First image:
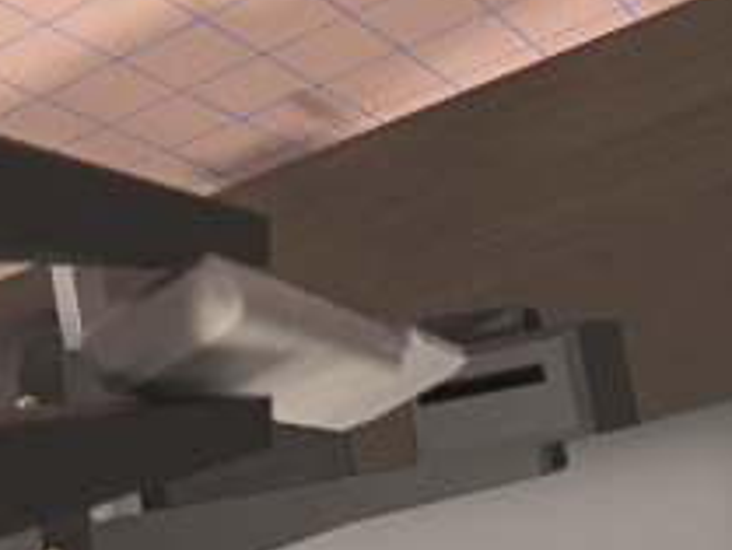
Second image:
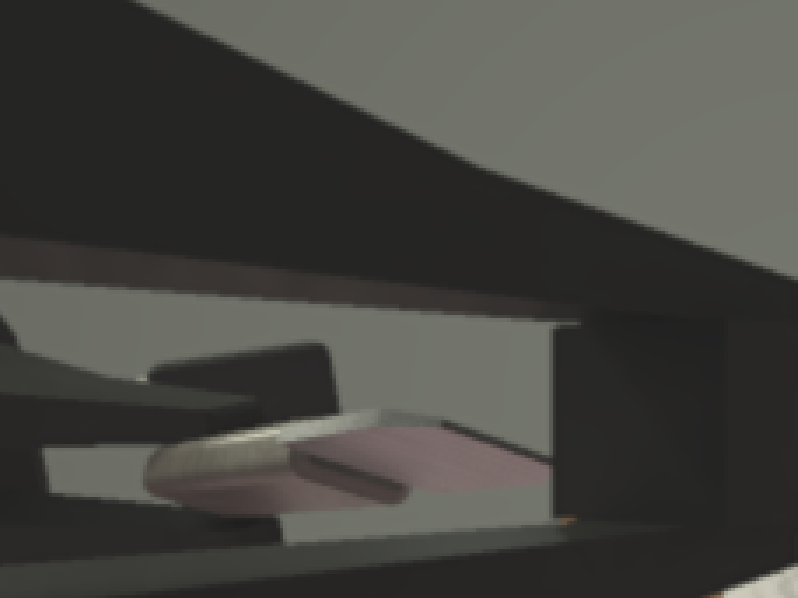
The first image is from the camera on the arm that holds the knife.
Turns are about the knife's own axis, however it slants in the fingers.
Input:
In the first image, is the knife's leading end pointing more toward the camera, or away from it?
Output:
away
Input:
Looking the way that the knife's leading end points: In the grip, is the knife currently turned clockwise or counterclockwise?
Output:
counterclockwise
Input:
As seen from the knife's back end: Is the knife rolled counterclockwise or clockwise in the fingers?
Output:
counterclockwise
